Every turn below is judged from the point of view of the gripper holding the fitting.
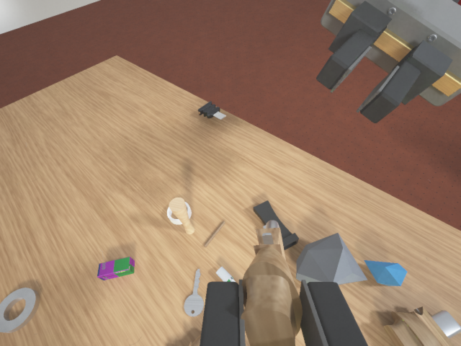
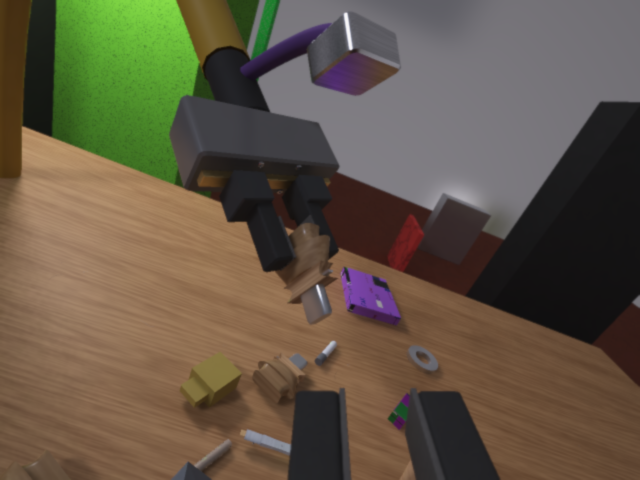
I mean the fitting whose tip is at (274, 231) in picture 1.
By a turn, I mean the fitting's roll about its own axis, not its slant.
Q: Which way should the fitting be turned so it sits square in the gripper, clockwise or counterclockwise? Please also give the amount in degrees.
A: clockwise, 13 degrees
